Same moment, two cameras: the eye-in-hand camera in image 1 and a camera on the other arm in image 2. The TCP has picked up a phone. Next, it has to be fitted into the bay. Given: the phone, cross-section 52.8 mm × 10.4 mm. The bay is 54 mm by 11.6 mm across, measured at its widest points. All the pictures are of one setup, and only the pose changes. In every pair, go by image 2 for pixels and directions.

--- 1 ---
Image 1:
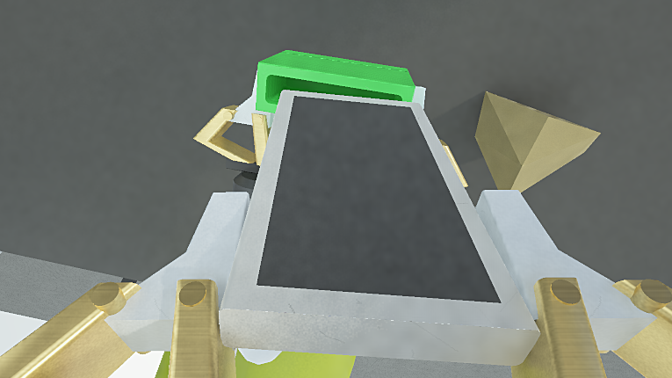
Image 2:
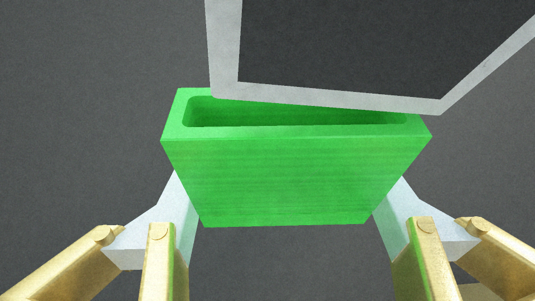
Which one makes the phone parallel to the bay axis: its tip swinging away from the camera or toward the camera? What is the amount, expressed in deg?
Toward, 6.2 degrees

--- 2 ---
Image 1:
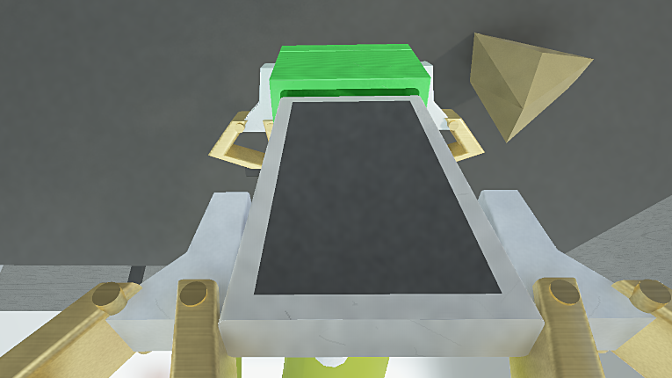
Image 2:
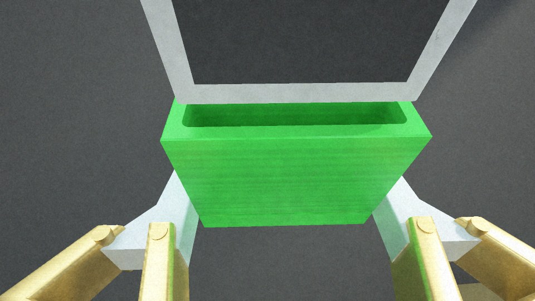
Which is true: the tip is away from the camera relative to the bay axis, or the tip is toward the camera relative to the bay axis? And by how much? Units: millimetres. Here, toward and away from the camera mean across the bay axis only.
0 mm
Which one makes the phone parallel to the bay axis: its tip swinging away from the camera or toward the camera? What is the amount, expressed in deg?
0.0 degrees

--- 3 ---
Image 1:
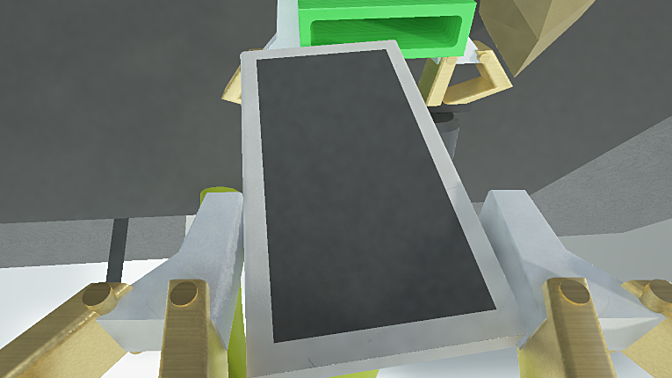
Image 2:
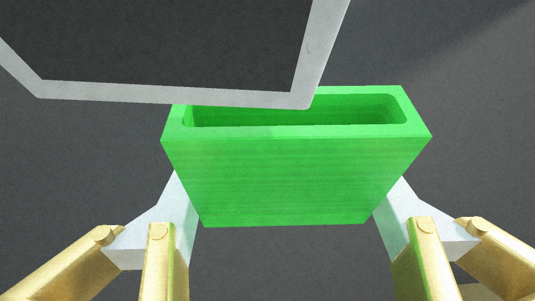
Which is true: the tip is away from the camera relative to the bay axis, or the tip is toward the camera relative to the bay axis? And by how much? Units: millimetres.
Toward, 1 mm
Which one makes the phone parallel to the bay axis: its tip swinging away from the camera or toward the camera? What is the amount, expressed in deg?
Toward, 10.7 degrees

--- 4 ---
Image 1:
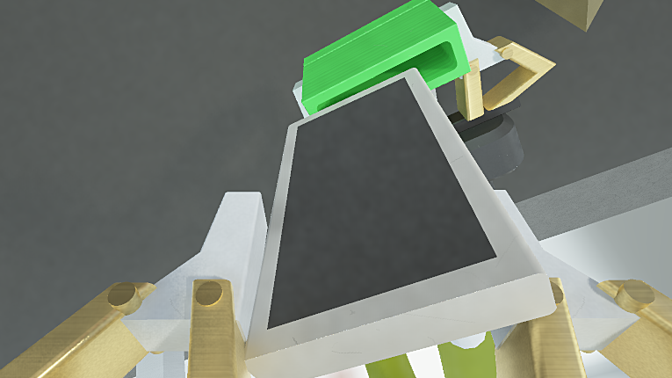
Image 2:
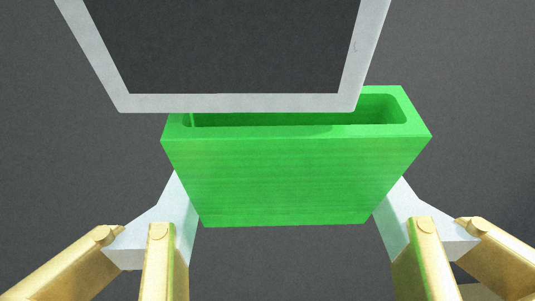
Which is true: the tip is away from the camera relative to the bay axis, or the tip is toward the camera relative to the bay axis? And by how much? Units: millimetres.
Toward, 1 mm
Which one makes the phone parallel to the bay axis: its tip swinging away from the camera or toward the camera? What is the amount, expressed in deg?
Away, 3.2 degrees

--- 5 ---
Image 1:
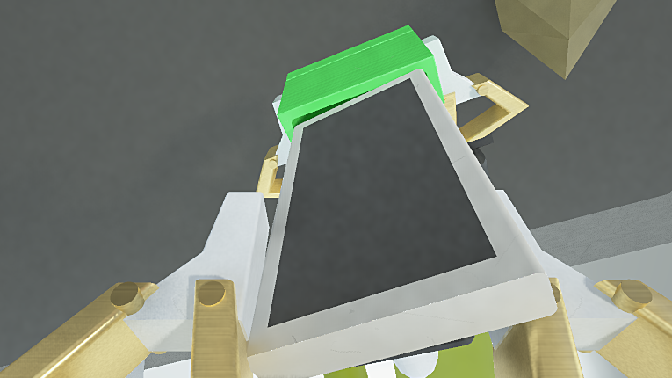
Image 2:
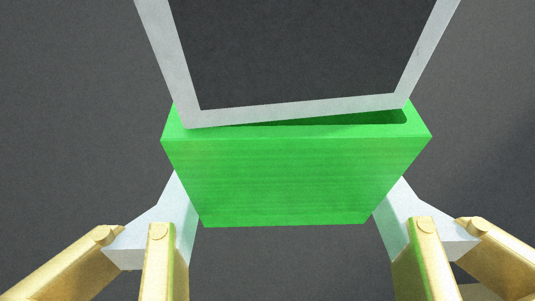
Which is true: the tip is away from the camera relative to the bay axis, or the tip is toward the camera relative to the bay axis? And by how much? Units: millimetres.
0 mm
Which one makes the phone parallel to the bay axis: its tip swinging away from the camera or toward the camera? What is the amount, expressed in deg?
Away, 0.6 degrees

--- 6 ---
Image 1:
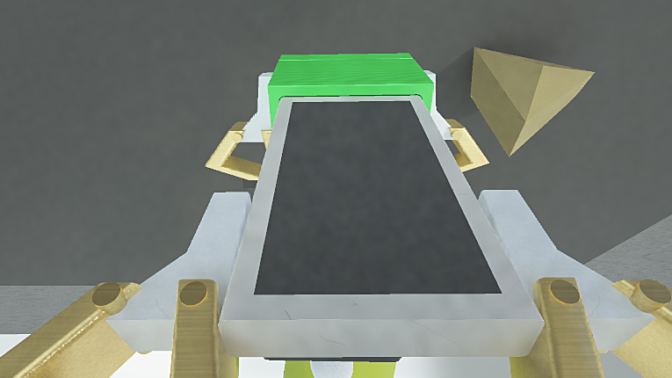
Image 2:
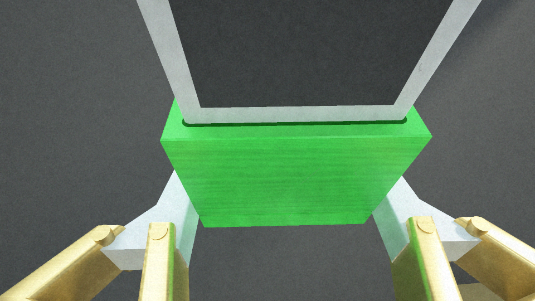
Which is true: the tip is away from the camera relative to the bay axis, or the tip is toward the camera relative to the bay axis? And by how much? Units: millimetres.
0 mm
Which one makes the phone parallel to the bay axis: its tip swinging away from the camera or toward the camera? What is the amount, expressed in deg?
Toward, 3.0 degrees
